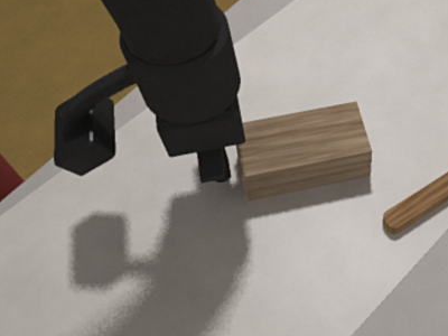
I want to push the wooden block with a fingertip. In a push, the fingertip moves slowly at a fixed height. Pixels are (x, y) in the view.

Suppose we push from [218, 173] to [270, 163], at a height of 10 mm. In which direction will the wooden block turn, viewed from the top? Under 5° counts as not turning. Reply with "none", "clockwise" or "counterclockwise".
none
